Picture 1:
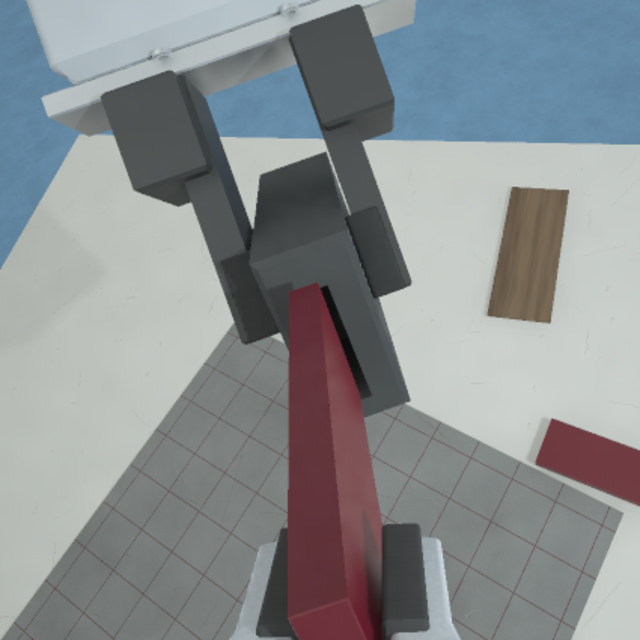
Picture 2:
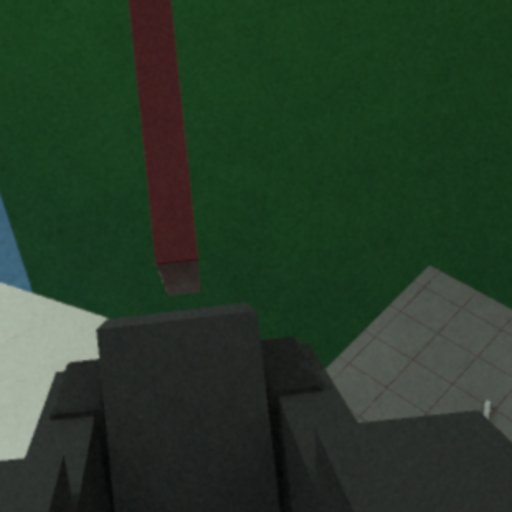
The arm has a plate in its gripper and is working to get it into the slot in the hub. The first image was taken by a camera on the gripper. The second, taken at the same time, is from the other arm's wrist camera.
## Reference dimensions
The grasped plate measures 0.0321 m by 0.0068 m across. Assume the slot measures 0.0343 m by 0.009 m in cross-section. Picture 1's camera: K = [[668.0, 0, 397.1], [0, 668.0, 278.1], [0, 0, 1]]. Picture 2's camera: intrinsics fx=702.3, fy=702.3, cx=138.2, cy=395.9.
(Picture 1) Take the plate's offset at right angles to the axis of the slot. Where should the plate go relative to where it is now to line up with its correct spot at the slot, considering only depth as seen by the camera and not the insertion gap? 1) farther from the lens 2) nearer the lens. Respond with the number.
1
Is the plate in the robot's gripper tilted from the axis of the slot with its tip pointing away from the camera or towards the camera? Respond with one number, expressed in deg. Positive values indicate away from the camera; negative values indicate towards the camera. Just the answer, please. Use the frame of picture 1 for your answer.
1
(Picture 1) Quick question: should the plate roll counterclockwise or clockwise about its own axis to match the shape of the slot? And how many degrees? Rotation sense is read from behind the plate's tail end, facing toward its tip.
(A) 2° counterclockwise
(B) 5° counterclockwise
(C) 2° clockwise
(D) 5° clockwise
A
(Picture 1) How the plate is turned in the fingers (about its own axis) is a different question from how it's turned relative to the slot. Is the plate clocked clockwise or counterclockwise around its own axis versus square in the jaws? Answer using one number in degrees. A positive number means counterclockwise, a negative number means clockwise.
15
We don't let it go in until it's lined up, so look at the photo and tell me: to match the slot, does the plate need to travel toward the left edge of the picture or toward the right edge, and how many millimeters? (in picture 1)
Toward the right edge, 2 mm
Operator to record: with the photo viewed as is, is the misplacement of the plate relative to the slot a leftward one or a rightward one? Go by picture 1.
Leftward
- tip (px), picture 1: (326, 345)
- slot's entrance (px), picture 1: (334, 348)
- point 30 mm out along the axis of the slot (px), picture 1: (344, 418)
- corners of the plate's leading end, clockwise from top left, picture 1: (289, 291), (317, 281), (360, 395), (333, 403)
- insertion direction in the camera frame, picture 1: [-0.16, -0.40, 0.91]
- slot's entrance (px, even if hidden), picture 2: (184, 331)
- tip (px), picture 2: (181, 280)
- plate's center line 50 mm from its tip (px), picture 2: (153, 11)
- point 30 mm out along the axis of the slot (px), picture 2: (167, 177)
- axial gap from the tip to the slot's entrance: 9 mm
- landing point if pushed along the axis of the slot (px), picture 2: (186, 326)
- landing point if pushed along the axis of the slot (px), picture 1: (324, 328)
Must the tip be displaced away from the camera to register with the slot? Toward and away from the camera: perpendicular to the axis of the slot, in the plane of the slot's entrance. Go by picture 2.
yes
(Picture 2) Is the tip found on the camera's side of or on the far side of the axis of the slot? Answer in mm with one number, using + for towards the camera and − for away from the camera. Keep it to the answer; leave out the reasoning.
6
